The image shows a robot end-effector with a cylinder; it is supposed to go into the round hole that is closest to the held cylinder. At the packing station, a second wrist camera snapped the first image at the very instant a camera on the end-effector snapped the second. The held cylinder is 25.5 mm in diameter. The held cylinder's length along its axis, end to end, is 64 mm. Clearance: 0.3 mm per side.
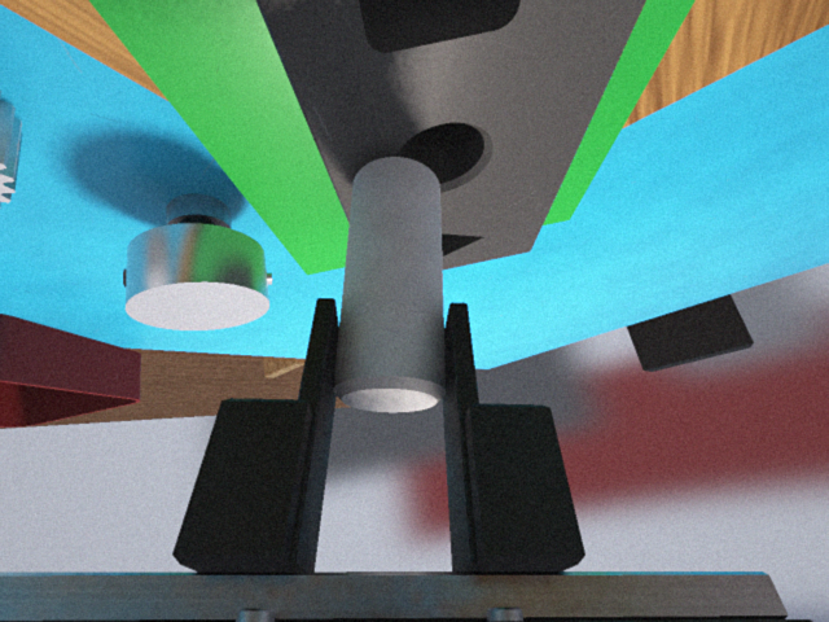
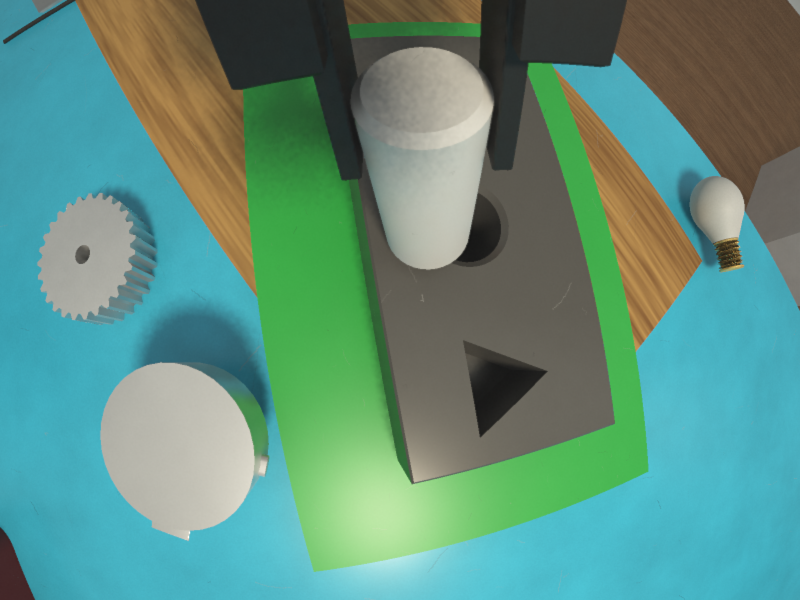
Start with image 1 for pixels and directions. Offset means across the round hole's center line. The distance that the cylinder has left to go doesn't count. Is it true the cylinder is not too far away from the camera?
No
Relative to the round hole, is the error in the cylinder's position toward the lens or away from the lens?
Away from the lens
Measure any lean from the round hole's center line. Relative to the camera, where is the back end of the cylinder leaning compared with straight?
Toward the camera
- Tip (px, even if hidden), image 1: (396, 185)
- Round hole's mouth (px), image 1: (442, 162)
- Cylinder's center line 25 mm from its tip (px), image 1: (394, 256)
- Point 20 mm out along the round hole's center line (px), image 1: (458, 221)
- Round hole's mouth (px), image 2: (466, 222)
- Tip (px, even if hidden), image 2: (427, 232)
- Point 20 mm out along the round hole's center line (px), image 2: (486, 199)
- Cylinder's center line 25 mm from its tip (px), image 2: (426, 193)
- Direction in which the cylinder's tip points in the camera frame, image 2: [0.08, 0.25, 0.97]
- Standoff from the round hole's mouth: 2.7 mm
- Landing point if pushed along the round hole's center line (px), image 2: (425, 235)
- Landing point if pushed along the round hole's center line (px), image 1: (395, 178)
